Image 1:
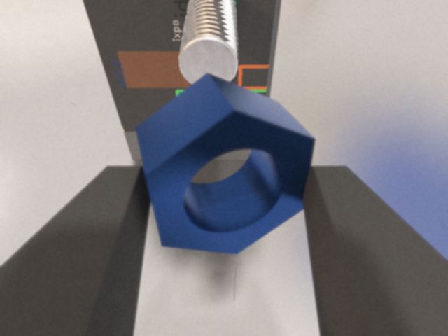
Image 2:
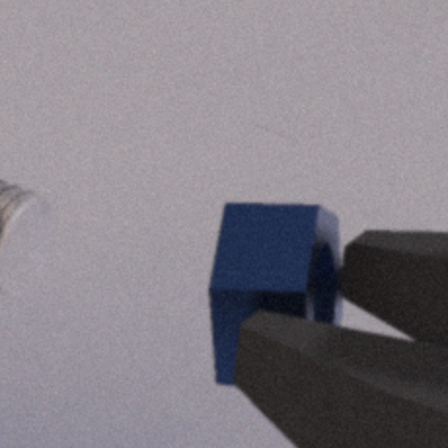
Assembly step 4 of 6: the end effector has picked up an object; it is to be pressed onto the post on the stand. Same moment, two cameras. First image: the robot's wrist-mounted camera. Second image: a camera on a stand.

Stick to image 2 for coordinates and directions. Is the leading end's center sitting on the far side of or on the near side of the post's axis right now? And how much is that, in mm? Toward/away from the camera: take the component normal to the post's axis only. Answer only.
0.0 mm
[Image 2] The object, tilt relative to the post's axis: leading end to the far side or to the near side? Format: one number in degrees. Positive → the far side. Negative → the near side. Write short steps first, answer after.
If it were straight, the object would be seen about 67° from end-on
It's seen about 77° from end-on
Its back end leans 77 - 67 = 10° to the far side, so its leading end points to the near side
Answer: -10
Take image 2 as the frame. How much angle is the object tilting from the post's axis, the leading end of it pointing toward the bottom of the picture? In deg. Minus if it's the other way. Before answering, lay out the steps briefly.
Leading end at (231, 297)
10 mm back along its center line: (300, 299)
If it were straight, that would be at (292, 320)
The difference has a component of 22.9 px toward the top of the picture
At about 7.07 px/mm, that's 22.9 / 7.07 = 3.2 mm
Its back end leans asin(3.2 / 10) = 19° that way, so its leading end points toward the bottom of the picture
Answer: 19
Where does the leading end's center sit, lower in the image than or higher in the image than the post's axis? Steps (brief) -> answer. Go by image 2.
Leading end at (231, 297), post at (28, 246)
Gap along the axis ≈ 33.5 mm
Pushed straight on, it lands at (38, 222)
Its miss has a component of 25.9 px toward the top of the picture
Scale that way ≈ 6.75 px/mm
Offset = 25.9 / 6.75 = 3.8 mm
Answer: higher
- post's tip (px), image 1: (208, 65)
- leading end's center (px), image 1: (212, 148)
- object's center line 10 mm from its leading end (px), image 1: (228, 180)
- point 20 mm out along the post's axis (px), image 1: (205, 115)
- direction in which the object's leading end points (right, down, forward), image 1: [-0.30, -0.57, 0.76]
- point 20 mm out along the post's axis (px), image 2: (142, 291)
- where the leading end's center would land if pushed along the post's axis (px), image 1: (215, 54)
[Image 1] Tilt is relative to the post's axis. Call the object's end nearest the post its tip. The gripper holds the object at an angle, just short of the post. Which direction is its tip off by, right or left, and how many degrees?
Left, 17 degrees
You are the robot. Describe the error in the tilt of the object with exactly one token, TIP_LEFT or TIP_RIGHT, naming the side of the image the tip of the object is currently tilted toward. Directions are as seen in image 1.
TIP_LEFT
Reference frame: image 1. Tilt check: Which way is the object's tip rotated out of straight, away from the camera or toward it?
The tip is rotated 13° away from the camera.
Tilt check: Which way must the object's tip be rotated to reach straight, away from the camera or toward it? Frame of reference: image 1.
The tip must be rotated 13° toward the camera.
